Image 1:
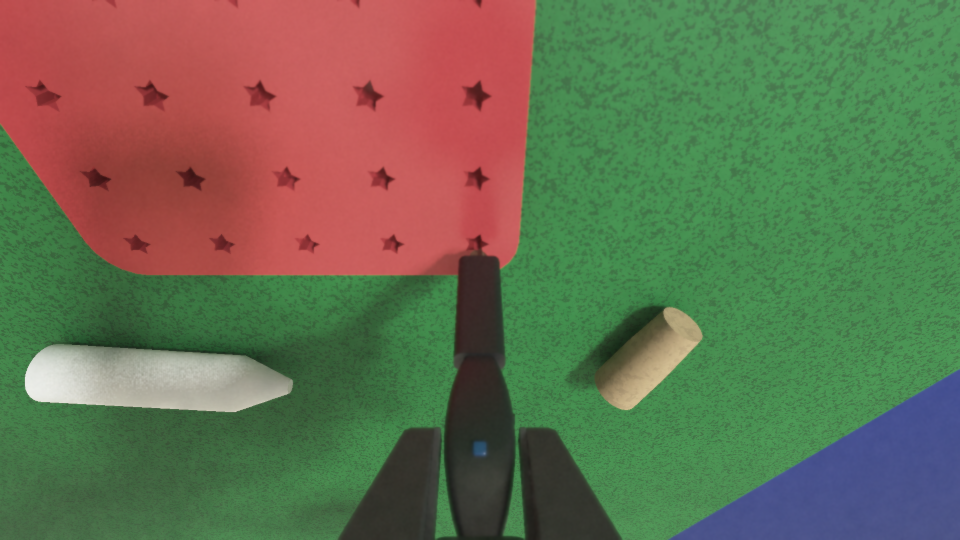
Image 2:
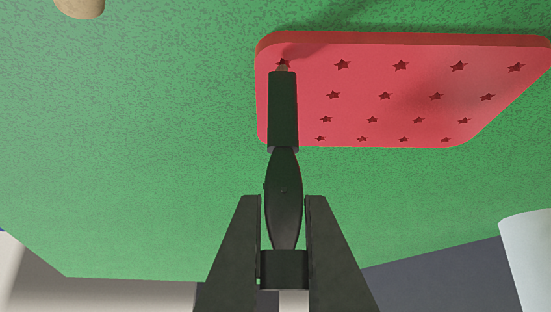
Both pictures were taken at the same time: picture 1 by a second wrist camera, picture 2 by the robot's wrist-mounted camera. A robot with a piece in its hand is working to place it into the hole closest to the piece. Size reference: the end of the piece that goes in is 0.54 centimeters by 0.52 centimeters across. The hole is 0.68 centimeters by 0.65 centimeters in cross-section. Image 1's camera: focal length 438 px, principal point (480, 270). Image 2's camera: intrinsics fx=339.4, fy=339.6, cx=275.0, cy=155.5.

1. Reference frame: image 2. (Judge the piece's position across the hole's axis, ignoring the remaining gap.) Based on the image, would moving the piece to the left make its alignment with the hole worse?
Yes
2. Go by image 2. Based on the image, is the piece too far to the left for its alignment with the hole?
Yes
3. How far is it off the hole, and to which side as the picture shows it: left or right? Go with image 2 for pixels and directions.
0.7 mm to the left
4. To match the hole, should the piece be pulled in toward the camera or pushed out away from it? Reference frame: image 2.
Pushed out
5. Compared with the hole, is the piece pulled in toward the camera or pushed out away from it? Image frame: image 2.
Pulled in
